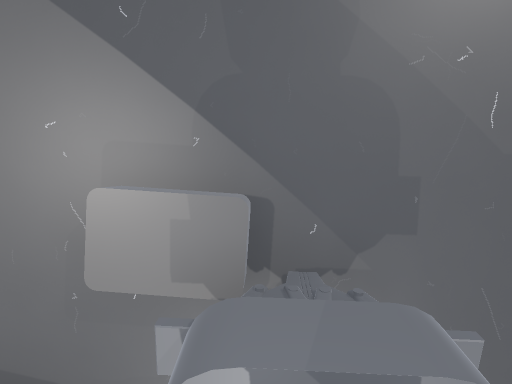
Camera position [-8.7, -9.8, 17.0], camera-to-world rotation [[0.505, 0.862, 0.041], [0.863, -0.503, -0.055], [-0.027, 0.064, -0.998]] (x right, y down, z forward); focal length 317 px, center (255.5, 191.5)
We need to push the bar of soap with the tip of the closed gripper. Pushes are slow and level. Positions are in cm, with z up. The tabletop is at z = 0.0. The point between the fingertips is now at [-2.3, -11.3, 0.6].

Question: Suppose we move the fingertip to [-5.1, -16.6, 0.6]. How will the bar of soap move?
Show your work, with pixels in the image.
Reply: The push goes from [301, 290] to [188, 294].
In the image, it goes mostly left.
The center of mass is at [172, 239].
The push's line passes below the center of mass.
Pushing left, below the center of mass, turns it clockwise.
Answer: It slides, and turns clockwise by about 40° (seen from above).

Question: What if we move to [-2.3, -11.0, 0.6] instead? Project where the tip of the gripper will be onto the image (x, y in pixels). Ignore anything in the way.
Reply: [305, 288]

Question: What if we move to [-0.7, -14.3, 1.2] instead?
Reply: [267, 350]

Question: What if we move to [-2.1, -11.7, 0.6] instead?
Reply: [296, 299]
